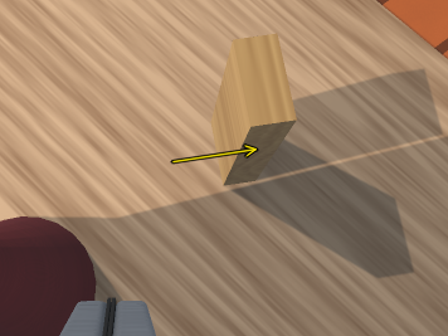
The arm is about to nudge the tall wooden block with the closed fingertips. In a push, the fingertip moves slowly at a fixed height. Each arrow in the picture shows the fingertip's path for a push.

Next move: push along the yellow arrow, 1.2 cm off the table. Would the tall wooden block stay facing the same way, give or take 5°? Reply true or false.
false
